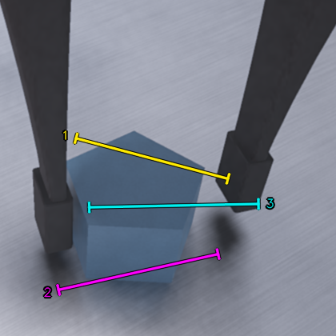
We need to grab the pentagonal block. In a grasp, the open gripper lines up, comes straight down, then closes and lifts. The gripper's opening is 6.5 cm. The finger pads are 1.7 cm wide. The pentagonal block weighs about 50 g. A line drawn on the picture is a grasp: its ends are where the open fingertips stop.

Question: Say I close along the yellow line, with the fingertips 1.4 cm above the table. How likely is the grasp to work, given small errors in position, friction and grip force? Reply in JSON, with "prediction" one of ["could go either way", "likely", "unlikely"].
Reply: {"prediction": "unlikely"}
